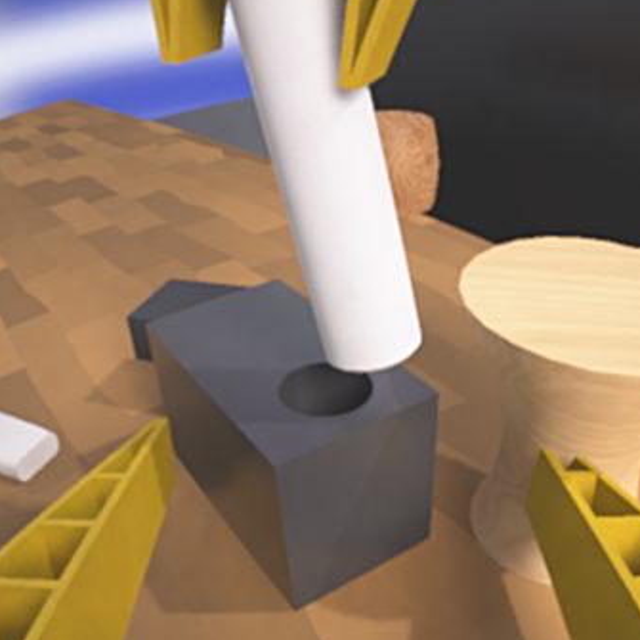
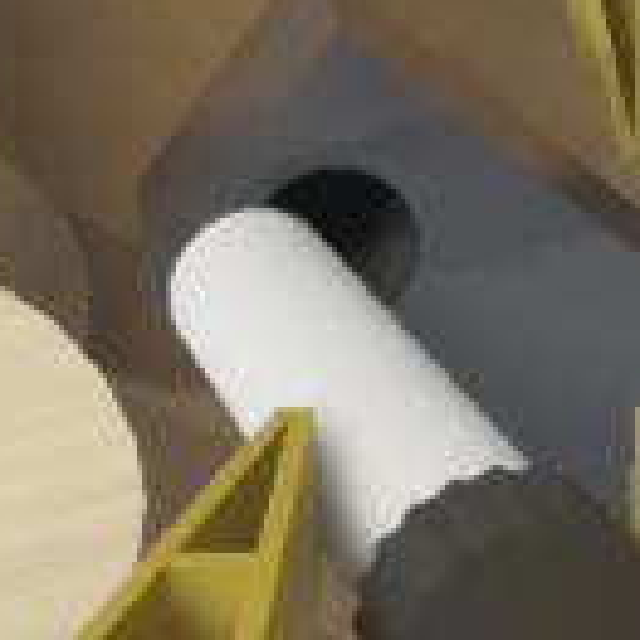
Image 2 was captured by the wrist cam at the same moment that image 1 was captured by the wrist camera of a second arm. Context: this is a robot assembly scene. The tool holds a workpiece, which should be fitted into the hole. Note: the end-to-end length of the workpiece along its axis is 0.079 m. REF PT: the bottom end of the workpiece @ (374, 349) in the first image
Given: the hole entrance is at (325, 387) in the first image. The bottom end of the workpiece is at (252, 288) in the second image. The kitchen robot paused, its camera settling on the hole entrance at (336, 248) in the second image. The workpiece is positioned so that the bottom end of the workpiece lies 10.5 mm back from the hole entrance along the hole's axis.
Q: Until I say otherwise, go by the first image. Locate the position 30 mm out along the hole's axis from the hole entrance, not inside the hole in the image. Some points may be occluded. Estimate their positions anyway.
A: (317, 249)
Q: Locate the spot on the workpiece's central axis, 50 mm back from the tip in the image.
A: (309, 85)
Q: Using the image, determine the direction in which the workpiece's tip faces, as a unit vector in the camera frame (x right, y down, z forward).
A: [0.21, 0.77, 0.60]
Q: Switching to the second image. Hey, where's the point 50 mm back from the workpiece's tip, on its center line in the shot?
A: (405, 485)
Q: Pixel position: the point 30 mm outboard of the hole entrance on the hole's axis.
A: (366, 349)
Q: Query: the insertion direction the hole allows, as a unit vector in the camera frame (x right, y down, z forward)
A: [-0.19, -0.47, 0.86]
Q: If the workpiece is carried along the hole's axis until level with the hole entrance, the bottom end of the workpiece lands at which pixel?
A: (246, 255)
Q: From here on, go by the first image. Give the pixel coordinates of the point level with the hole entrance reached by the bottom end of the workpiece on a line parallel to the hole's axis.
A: (374, 394)
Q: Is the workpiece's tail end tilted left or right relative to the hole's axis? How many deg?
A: left, 11 degrees
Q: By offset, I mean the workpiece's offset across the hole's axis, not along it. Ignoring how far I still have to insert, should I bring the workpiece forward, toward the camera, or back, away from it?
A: I should bring it back.
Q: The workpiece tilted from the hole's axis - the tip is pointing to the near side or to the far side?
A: near side
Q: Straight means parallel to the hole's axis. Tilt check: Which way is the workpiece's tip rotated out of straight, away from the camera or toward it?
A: The tip is rotated 4° toward the camera.
